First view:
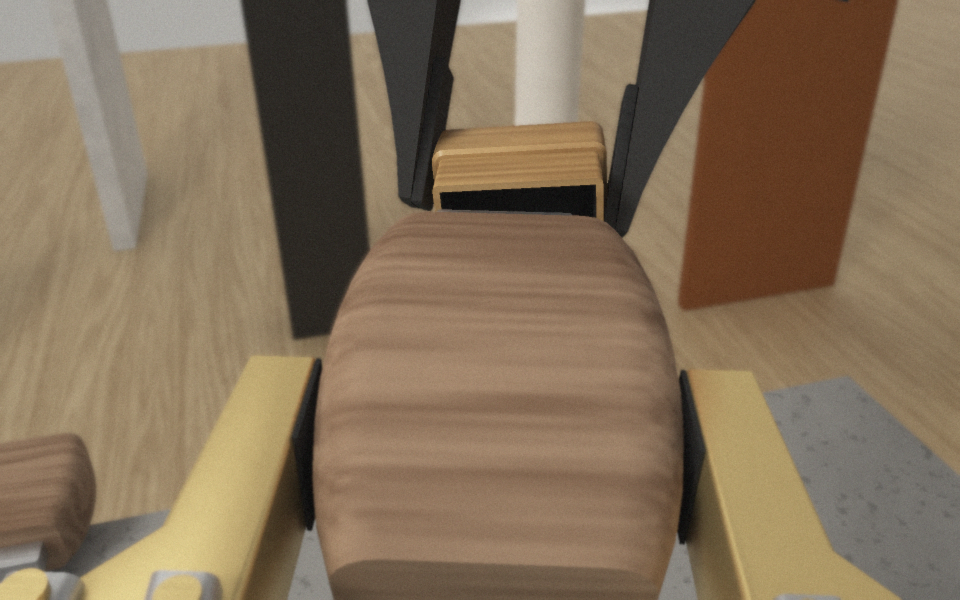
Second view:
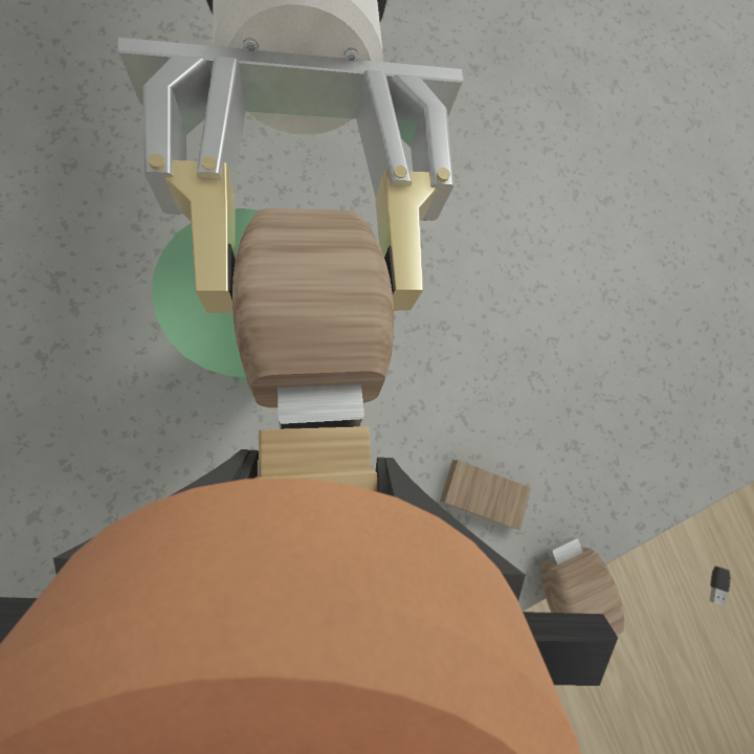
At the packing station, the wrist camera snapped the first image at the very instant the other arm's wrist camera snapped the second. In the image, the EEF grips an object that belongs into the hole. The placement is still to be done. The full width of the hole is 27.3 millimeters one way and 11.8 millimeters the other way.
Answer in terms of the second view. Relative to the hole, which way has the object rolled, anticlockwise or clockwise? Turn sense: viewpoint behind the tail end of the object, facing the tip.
clockwise
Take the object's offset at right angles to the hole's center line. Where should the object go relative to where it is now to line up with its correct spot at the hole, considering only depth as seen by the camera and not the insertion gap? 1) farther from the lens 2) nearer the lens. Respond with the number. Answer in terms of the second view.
2
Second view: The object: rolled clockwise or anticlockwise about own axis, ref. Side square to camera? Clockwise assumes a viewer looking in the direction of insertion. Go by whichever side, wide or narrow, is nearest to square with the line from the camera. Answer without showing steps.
anticlockwise
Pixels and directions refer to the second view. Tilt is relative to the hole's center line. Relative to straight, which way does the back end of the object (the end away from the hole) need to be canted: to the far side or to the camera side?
Camera side
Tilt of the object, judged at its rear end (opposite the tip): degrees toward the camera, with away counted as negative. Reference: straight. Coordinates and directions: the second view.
-13°
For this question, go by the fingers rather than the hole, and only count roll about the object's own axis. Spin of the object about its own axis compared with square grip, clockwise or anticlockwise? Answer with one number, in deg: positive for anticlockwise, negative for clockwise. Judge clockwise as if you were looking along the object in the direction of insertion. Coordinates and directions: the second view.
0
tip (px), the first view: (503, 228)
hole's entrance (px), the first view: (519, 218)
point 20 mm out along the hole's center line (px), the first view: (516, 276)
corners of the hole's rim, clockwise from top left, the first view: (439, 192), (596, 184), (596, 244), (446, 250)
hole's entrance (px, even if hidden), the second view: (312, 430)
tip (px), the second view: (321, 425)
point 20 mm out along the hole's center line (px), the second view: (311, 361)
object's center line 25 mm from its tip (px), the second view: (316, 349)
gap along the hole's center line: 1.3 mm
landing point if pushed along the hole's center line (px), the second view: (321, 430)
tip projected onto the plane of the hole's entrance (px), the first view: (504, 225)
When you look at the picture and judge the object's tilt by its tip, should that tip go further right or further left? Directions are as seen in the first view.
The tip should go further right.
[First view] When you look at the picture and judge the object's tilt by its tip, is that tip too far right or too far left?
The tip is too far left.
